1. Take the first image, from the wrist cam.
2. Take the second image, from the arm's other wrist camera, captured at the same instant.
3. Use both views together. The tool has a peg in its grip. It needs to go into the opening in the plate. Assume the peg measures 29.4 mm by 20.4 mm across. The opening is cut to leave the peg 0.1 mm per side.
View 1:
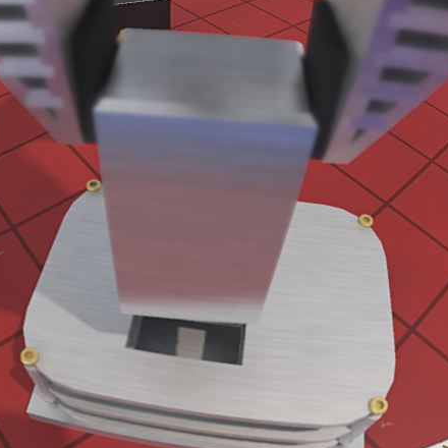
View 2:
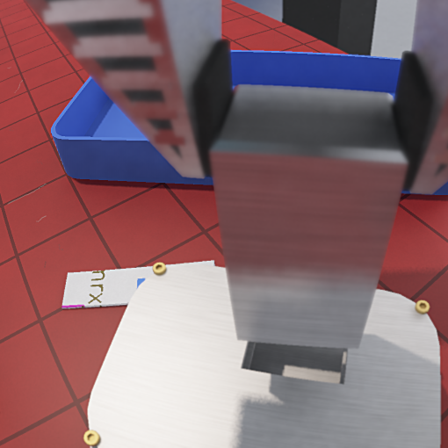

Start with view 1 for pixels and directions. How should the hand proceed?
Twist the peg 5° clockwise, as seen from its rear end. Then push it straight in.

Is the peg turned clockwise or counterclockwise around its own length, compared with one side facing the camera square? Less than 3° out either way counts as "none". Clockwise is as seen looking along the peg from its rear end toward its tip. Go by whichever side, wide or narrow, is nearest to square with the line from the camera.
none
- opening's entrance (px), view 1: (189, 322)
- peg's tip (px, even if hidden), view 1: (192, 282)
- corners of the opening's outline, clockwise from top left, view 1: (141, 281), (249, 296), (242, 365), (124, 347)
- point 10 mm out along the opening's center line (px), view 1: (190, 303)
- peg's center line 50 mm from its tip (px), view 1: (206, 111)
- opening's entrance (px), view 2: (297, 345)
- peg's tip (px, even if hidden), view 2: (300, 313)
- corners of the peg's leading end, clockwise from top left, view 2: (252, 281), (352, 288), (352, 346), (243, 338)
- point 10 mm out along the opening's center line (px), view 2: (298, 329)
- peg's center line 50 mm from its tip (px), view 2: (309, 155)
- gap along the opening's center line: 19 mm
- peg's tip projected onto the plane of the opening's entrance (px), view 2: (297, 345)
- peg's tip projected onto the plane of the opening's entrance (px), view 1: (189, 322)

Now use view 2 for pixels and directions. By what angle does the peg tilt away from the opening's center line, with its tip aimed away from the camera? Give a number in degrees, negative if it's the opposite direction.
-2

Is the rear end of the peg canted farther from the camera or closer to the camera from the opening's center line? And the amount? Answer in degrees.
farther, 2°
